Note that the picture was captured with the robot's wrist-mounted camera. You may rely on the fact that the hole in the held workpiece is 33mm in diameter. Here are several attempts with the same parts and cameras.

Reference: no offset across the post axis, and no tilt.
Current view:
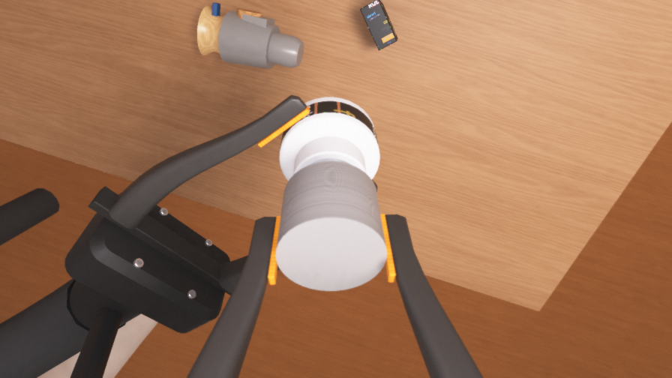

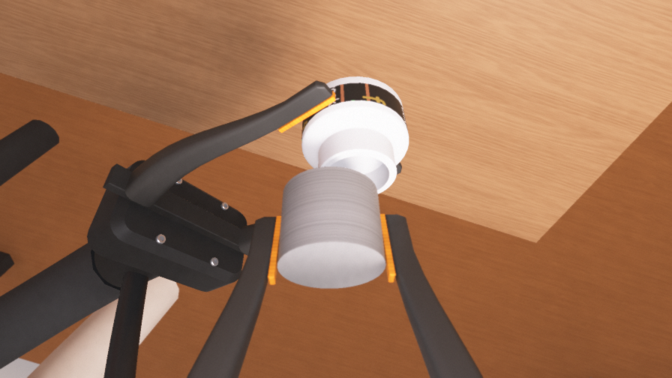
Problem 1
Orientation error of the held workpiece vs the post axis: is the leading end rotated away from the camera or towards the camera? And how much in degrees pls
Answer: 0.0°
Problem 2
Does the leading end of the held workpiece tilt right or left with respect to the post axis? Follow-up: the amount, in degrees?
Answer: 0.0°
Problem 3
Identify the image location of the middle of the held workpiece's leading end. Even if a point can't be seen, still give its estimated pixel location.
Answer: [330, 196]
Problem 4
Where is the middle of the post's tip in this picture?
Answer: [357, 177]
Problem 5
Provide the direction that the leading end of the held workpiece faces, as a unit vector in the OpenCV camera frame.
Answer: [-0.02, -0.80, 0.60]

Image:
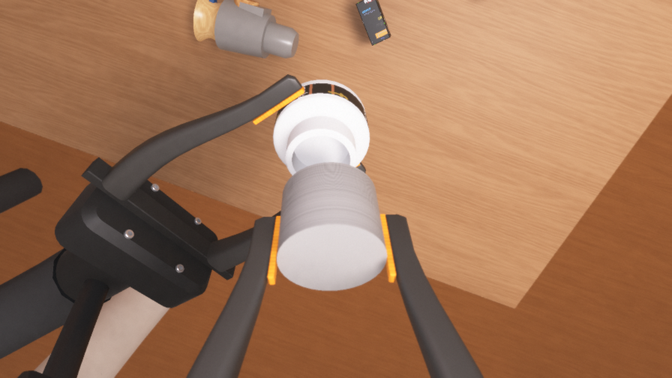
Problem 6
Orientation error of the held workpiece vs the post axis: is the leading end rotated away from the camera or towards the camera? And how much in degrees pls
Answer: towards, 3.9°
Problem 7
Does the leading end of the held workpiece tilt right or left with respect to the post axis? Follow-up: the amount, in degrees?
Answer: left, 1.2°
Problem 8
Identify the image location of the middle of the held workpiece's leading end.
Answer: [329, 197]
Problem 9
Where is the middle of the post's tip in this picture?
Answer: [321, 161]
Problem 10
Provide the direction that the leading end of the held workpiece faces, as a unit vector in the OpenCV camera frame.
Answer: [-0.04, -0.68, 0.73]

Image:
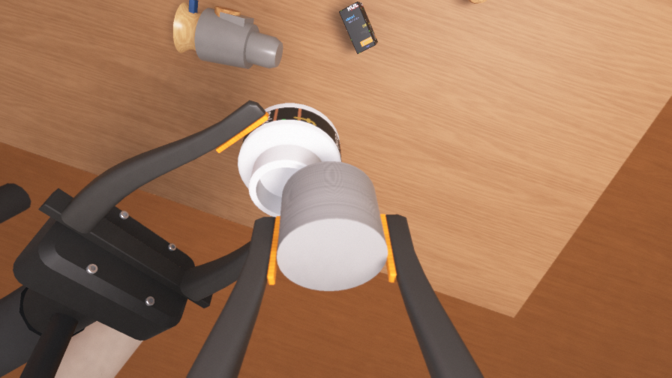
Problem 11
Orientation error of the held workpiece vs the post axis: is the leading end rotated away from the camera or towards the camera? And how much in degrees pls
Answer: towards, 0.4°
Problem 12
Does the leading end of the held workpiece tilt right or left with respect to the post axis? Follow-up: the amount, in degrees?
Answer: left, 1.5°
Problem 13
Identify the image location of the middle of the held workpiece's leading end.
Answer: [328, 198]
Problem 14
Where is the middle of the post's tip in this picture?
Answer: [287, 192]
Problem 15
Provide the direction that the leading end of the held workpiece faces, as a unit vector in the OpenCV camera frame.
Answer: [-0.05, -0.64, 0.77]

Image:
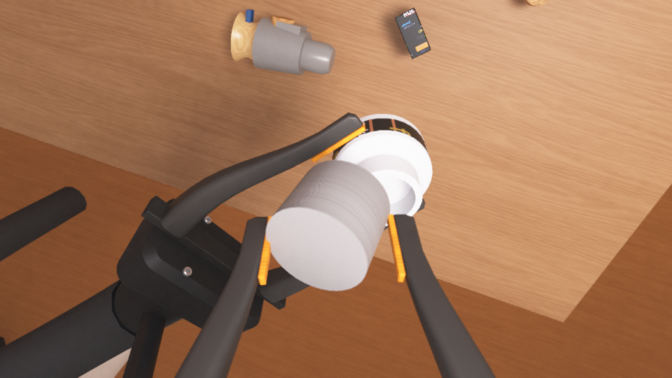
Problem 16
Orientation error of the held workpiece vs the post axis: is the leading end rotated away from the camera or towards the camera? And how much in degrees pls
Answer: away, 5.3°
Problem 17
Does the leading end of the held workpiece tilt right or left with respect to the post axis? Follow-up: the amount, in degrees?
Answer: right, 19.9°
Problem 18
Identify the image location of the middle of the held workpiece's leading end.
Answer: [344, 200]
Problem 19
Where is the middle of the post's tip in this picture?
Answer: [385, 200]
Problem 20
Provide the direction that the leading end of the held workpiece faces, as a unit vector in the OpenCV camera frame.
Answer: [0.36, -0.55, 0.75]

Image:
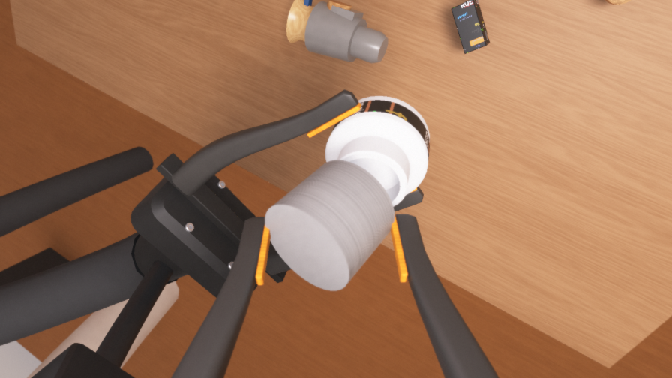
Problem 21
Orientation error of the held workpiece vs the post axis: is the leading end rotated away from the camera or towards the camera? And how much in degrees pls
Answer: towards, 4.9°
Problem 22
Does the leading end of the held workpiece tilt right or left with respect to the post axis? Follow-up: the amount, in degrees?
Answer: right, 21.5°
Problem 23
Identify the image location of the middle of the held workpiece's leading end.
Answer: [353, 200]
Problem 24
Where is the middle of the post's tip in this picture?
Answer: [368, 184]
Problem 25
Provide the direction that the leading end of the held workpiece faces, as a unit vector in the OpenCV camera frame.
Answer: [0.59, -0.53, 0.61]

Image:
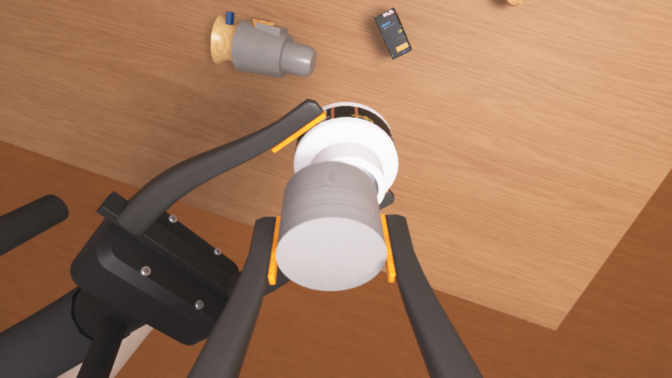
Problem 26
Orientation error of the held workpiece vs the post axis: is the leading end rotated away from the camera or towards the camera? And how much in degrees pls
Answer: towards, 1.9°
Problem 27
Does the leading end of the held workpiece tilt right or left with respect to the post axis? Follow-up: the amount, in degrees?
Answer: left, 1.4°
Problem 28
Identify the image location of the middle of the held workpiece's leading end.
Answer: [330, 198]
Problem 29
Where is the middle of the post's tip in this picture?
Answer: [346, 190]
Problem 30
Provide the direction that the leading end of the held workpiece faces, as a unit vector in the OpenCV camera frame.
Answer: [-0.02, -0.63, 0.78]

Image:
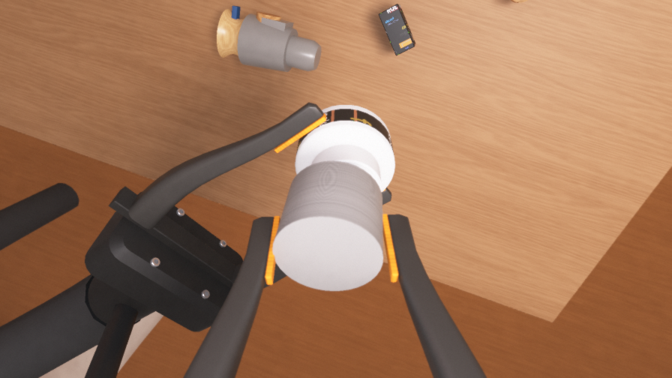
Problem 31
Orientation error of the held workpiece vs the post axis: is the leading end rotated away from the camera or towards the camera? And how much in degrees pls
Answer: away, 0.1°
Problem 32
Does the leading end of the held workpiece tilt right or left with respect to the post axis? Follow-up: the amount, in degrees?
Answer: right, 4.0°
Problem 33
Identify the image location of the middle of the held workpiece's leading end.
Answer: [335, 198]
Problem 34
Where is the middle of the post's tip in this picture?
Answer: [344, 190]
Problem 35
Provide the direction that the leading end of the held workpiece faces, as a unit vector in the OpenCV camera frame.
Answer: [0.10, -0.62, 0.78]
